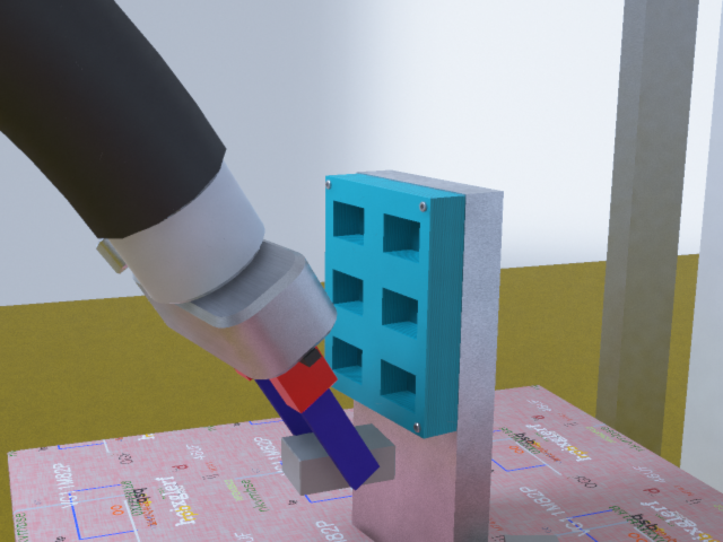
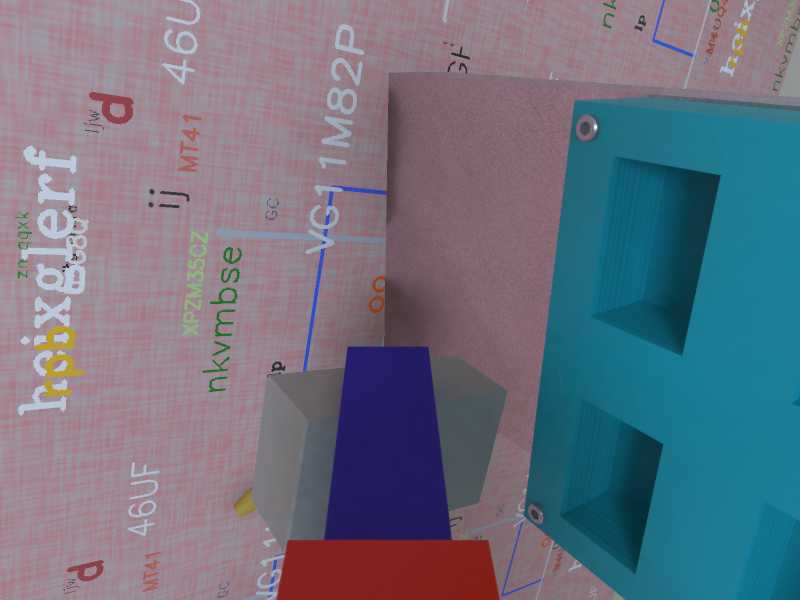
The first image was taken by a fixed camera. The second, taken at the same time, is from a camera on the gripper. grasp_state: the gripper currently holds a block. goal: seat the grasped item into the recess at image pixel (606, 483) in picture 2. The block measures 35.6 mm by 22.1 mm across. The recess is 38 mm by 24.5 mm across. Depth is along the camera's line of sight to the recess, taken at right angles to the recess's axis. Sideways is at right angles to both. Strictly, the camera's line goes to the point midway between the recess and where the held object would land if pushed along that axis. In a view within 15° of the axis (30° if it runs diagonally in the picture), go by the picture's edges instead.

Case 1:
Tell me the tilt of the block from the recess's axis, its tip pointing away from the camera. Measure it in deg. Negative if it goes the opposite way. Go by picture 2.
+7
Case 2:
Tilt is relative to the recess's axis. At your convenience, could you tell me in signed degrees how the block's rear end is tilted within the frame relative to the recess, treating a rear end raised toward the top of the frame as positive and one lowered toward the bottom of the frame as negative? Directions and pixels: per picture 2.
+7°
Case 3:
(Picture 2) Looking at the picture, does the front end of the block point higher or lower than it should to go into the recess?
lower
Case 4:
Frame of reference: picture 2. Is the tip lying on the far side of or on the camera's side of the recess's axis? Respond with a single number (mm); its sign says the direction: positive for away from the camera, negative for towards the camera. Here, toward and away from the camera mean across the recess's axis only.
+28.8
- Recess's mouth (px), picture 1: [397, 385]
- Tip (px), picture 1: [384, 450]
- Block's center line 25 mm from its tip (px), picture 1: [346, 456]
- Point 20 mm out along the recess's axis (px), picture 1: [370, 391]
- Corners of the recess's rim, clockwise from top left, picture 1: [380, 358], [416, 375], [414, 414], [380, 395]
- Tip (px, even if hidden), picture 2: [469, 428]
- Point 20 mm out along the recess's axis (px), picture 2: [549, 513]
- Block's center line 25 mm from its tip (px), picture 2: [398, 441]
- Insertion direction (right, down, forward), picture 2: [0.84, -0.19, 0.52]
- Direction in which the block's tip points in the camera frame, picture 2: [0.83, -0.02, 0.56]
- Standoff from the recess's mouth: 10.7 mm
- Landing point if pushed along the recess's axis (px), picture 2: [497, 417]
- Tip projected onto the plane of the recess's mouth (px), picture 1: [398, 447]
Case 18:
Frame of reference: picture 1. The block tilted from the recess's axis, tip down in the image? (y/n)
Yes
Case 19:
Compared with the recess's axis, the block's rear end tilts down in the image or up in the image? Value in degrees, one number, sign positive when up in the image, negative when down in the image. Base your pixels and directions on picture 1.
+4
